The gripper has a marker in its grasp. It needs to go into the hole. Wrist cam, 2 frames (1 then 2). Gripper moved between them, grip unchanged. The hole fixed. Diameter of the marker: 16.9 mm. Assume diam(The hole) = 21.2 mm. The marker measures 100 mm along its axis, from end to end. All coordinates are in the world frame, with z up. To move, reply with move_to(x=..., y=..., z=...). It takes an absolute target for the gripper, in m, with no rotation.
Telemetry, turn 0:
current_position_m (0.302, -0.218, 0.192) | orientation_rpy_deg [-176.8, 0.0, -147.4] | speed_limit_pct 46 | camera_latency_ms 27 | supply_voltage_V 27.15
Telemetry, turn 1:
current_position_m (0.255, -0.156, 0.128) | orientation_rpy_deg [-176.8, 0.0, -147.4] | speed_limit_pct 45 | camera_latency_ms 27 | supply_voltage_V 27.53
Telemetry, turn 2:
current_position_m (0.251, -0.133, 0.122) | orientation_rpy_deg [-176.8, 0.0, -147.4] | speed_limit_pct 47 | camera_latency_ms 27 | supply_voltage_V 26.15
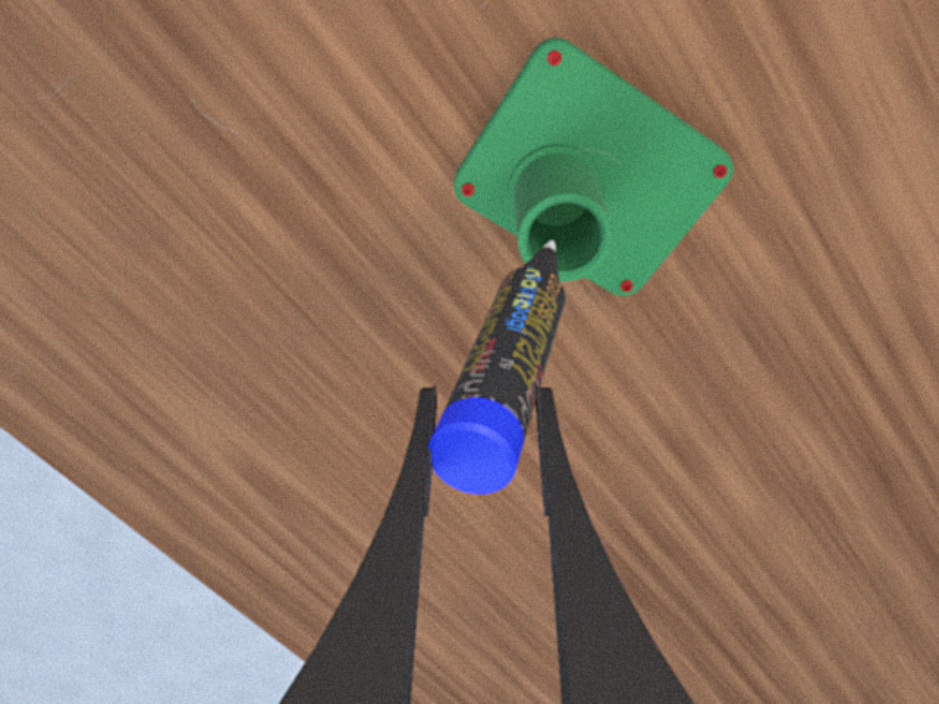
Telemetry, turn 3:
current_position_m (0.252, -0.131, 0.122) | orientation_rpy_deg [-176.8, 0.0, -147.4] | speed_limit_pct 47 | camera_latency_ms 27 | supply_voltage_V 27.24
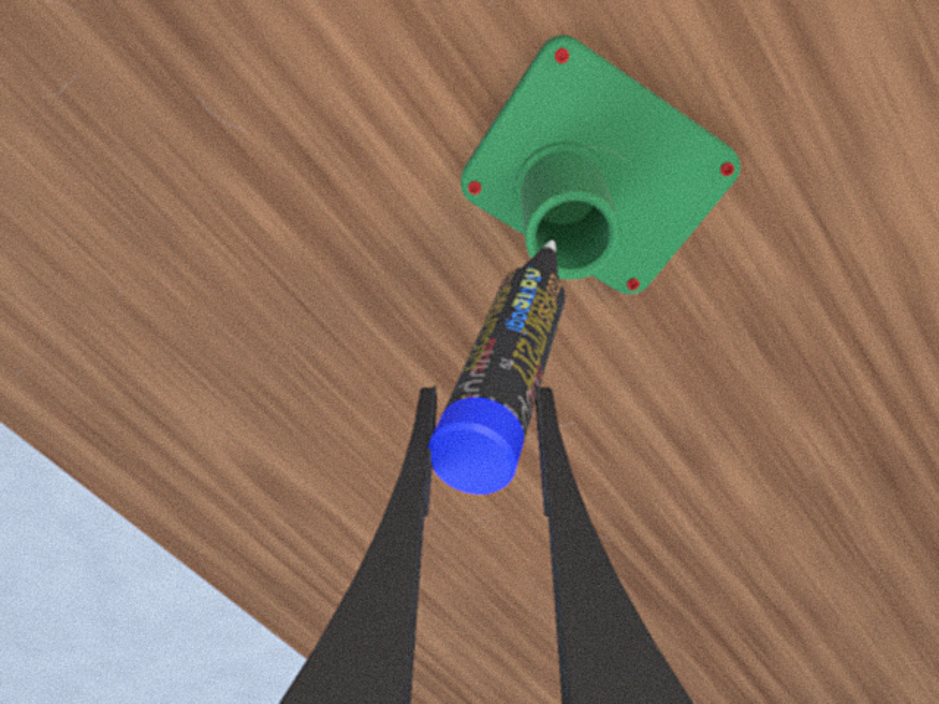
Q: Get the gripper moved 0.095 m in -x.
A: move_to(x=0.157, y=-0.131, z=0.122)
